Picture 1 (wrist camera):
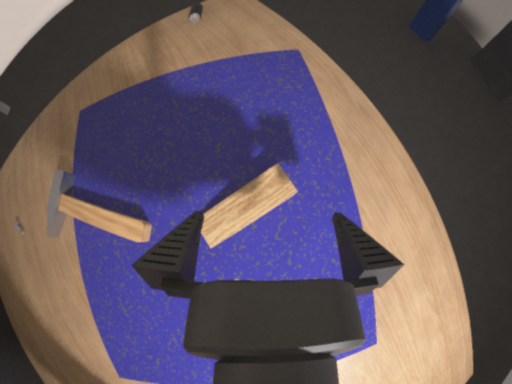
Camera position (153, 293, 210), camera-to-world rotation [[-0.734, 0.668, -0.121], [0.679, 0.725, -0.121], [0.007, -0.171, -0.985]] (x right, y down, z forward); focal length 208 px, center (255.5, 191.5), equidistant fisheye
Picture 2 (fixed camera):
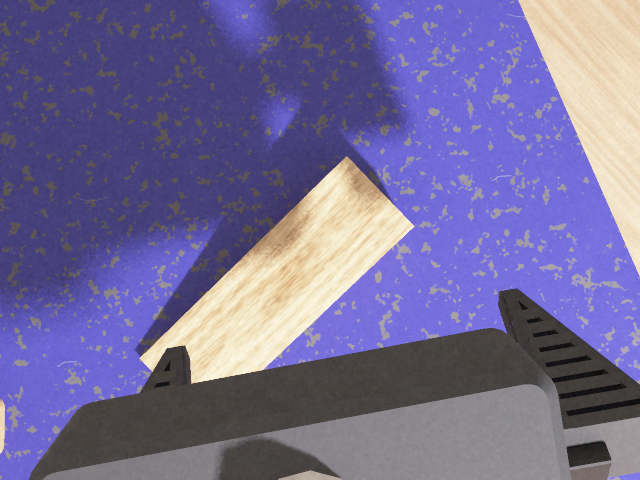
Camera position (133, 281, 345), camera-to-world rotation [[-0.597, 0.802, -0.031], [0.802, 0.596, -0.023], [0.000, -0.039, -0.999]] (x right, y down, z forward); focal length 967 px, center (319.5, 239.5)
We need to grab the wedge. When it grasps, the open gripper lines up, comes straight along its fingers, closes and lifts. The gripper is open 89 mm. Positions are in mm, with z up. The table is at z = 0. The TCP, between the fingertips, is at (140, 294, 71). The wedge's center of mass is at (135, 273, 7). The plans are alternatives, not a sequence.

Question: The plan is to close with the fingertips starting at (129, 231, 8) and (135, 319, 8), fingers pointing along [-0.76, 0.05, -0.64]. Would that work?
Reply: Yes

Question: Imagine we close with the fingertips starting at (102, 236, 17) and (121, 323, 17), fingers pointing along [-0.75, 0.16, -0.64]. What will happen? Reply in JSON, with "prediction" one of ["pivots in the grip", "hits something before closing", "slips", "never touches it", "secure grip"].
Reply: {"prediction": "secure grip"}

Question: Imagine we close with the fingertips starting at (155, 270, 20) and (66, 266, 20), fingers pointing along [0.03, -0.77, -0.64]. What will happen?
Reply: It slips out of the fingers as they lift.

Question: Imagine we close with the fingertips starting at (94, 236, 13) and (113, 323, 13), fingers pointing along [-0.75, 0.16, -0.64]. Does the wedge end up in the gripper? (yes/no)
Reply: yes

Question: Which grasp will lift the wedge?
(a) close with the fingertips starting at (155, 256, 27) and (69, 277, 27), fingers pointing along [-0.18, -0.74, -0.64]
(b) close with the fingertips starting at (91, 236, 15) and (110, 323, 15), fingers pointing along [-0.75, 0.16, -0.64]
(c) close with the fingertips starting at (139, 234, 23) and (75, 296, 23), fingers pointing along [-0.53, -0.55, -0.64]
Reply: (b)

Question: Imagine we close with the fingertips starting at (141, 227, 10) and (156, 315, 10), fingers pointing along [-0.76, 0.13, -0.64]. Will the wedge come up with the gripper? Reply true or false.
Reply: true
